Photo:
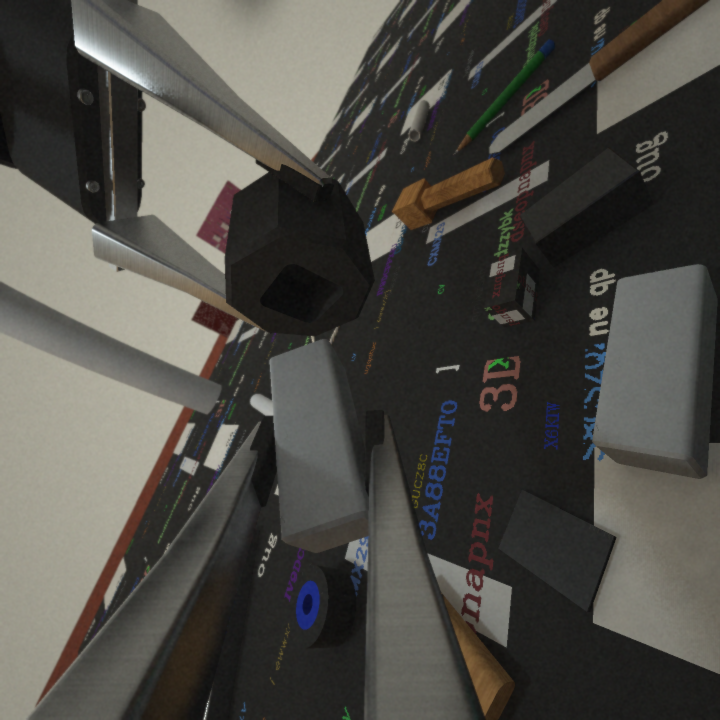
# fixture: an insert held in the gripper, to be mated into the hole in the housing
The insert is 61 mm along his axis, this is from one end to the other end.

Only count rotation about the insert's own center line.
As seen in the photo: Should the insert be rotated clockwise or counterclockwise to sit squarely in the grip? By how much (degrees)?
11° clockwise
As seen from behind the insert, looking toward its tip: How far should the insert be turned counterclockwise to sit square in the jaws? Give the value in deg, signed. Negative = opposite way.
-11
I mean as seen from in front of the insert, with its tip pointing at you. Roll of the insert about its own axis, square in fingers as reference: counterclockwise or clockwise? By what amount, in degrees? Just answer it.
11° clockwise
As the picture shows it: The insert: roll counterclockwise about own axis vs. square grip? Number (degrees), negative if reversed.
11
